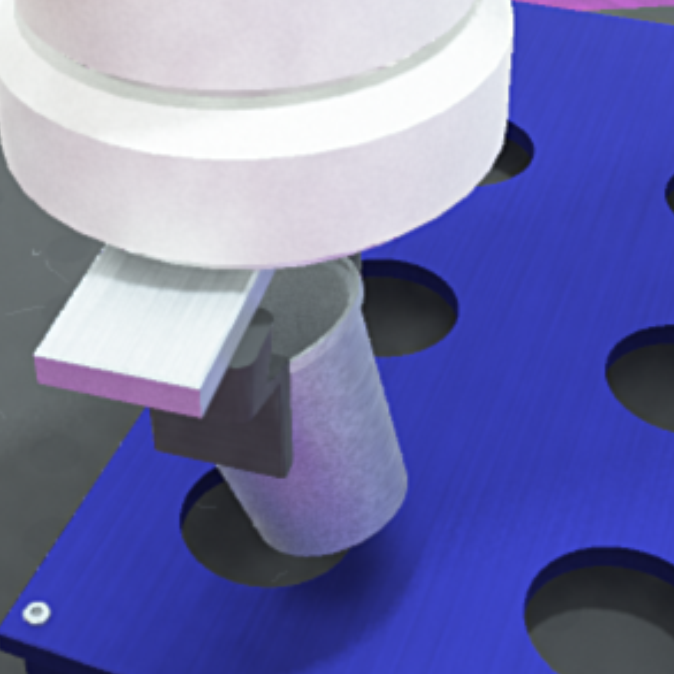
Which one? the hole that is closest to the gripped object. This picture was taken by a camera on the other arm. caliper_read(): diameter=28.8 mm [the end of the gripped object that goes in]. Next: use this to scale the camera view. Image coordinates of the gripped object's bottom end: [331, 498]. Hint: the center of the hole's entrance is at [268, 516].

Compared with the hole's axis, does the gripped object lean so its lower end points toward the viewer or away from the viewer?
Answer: toward

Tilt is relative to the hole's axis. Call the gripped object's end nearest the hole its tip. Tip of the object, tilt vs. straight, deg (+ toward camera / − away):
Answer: 7°

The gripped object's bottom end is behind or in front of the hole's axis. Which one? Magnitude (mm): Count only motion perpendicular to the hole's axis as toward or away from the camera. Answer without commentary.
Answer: 2 mm in front

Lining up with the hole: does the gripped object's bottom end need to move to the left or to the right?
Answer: left

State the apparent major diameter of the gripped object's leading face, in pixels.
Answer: 158

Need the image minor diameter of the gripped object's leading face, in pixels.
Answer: 99

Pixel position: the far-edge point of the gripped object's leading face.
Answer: [331, 447]

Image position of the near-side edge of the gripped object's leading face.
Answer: [331, 553]

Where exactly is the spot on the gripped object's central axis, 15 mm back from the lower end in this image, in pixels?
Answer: [303, 435]

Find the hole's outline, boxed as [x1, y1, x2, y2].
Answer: [179, 452, 358, 587]

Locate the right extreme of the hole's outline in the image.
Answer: [358, 515]

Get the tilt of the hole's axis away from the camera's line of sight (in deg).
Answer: 43

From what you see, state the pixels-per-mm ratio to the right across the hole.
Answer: 5.4

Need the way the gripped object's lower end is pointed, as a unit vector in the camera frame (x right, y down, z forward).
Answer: [0.36, 0.83, 0.43]

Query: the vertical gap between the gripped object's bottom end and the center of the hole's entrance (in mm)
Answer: 7

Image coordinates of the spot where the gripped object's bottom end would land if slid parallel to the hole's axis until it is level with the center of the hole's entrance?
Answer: [331, 524]
